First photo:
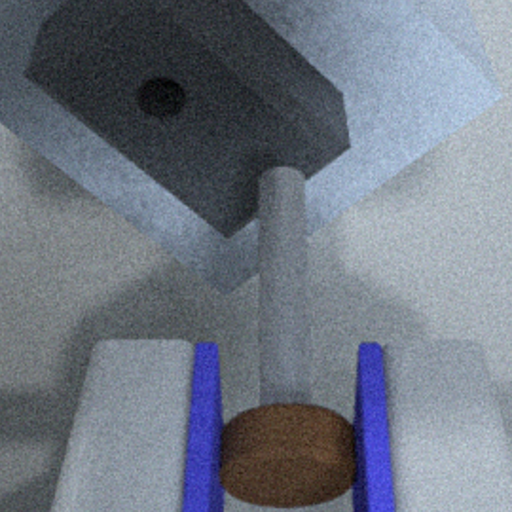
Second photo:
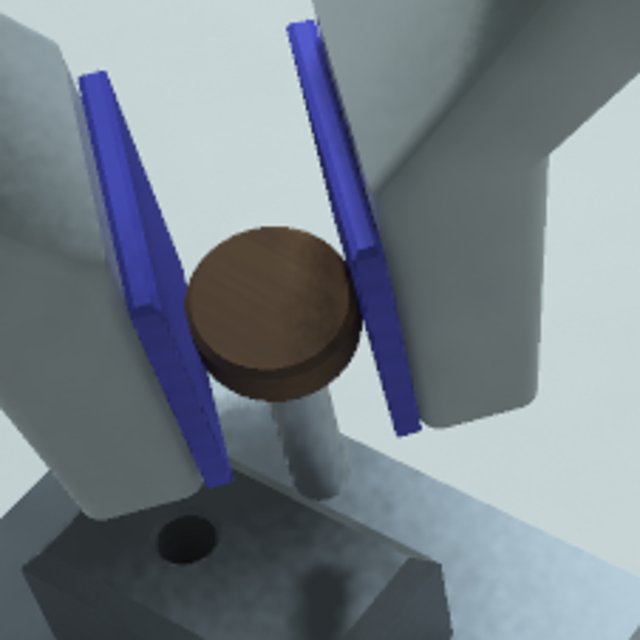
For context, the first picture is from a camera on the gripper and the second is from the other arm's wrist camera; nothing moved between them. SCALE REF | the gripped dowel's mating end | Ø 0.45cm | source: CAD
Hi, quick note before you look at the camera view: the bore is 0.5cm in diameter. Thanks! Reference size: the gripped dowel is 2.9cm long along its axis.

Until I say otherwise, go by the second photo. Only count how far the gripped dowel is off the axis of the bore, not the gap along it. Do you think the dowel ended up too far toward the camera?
Yes
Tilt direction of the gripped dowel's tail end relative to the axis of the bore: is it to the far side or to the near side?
Near side
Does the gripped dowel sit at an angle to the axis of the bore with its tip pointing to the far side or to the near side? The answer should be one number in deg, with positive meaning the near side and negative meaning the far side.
-15.8
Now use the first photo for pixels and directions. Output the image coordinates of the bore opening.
(161, 100)
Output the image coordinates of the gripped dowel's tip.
(282, 180)
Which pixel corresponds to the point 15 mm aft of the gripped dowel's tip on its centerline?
(285, 323)
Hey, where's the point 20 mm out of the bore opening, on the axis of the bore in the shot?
(145, 232)
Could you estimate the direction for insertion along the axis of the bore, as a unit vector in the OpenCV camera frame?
[-0.04, -0.48, 0.88]
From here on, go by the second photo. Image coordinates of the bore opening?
(185, 536)
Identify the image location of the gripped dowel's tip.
(320, 474)
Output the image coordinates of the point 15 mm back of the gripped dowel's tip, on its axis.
(296, 391)
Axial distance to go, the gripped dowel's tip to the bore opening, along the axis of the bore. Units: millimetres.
8.4 mm
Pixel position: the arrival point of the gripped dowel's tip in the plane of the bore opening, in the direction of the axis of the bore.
(337, 537)
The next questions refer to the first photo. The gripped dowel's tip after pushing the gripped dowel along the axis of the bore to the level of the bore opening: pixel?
(279, 130)
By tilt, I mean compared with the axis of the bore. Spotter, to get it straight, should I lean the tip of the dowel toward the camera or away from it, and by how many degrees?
Away from the camera, 15.9°
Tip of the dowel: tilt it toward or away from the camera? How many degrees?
Away, 15.9°
